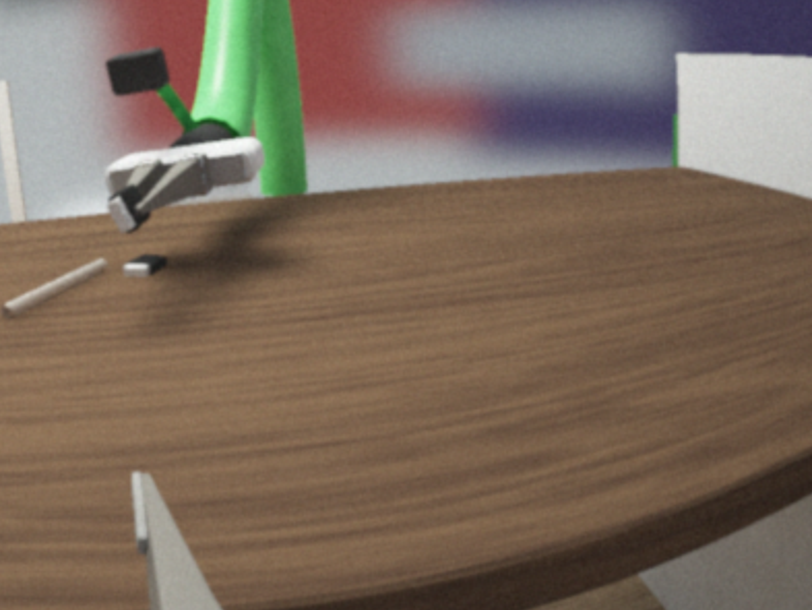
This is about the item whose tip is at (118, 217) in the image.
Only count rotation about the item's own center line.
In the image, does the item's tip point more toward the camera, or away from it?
Toward
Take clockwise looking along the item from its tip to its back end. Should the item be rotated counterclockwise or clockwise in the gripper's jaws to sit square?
Clockwise
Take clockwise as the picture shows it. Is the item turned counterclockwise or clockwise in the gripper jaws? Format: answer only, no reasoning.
Counterclockwise
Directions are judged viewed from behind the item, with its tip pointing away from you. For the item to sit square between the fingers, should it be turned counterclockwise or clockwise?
Counterclockwise
